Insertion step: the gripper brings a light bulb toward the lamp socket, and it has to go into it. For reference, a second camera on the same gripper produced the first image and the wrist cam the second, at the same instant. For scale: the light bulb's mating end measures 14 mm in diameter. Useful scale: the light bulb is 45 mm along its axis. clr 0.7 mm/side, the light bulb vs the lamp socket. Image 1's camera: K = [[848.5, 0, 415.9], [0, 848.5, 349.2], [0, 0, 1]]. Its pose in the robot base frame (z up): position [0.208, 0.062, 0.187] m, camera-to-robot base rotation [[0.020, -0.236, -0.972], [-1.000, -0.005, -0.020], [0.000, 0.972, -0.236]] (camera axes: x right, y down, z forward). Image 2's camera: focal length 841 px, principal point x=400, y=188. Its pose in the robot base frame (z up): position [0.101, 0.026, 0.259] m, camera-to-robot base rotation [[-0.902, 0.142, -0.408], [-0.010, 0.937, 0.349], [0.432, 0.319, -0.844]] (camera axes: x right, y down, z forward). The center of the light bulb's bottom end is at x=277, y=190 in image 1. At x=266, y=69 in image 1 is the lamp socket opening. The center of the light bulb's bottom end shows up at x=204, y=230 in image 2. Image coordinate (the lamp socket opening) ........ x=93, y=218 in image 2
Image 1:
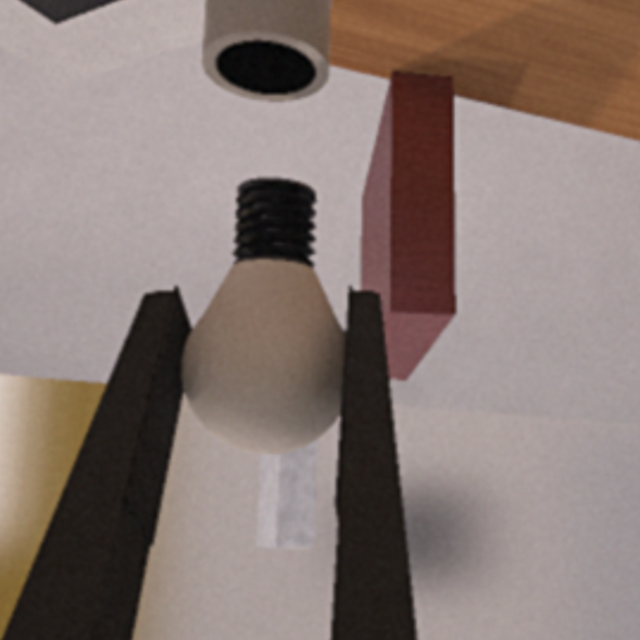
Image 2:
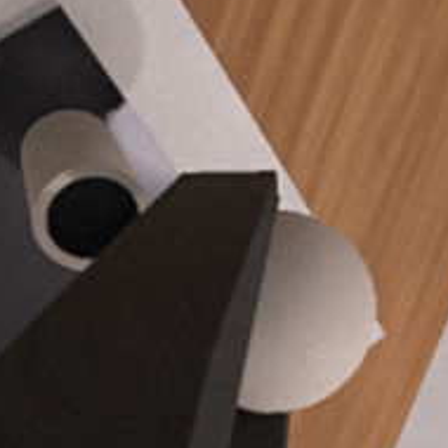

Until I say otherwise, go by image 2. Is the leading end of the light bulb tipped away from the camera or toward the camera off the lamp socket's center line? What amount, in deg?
toward, 2°

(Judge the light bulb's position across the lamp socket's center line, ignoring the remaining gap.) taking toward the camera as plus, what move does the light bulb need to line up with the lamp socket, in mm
+5.3 mm
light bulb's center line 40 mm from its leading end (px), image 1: x=266, y=425
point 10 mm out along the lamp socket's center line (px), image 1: x=263, y=128
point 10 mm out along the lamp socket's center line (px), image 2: x=101, y=239
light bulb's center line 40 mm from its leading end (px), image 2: x=304, y=339
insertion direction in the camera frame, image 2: [-0.43, -0.32, 0.84]
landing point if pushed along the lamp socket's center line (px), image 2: x=188, y=205
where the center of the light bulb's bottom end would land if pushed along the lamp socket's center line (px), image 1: x=279, y=121

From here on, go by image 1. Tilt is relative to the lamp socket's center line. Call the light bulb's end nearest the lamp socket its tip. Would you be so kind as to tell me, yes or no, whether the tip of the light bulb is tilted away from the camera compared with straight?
No

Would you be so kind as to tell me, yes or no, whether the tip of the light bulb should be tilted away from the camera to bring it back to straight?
Yes
